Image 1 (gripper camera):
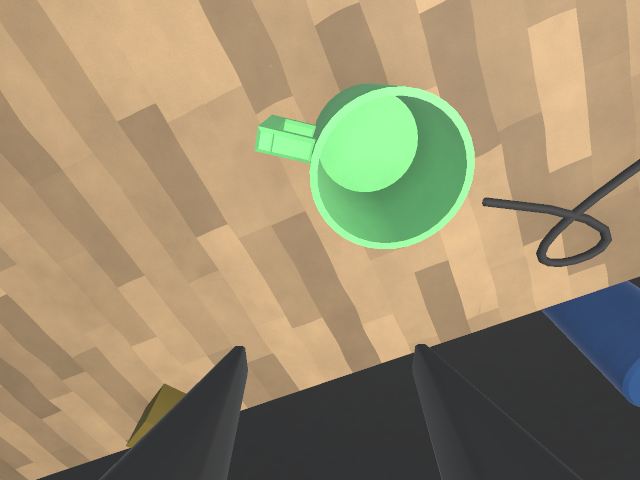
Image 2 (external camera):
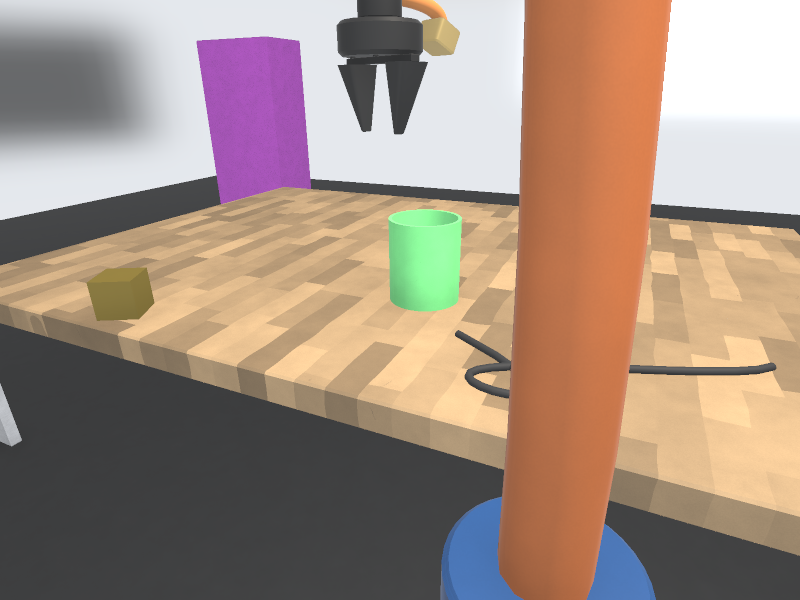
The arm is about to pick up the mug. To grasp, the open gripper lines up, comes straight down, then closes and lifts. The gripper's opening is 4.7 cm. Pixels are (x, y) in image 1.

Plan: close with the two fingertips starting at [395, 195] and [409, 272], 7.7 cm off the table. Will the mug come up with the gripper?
Yes.
